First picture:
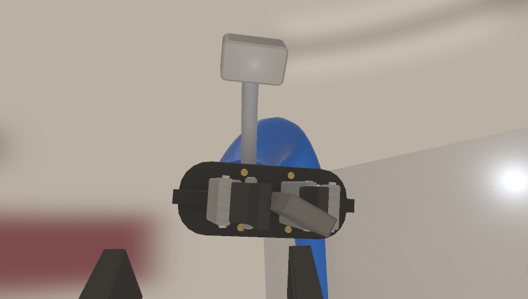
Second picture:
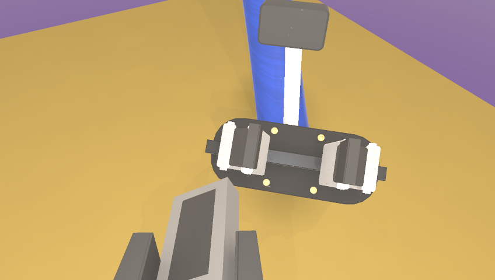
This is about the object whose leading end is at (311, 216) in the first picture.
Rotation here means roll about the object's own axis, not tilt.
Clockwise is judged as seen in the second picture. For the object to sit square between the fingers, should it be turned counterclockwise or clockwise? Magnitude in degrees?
Clockwise, 25°
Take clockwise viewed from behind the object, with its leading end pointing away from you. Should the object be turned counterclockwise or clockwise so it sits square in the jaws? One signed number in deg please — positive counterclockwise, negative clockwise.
-25
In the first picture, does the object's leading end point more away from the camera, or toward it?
Toward
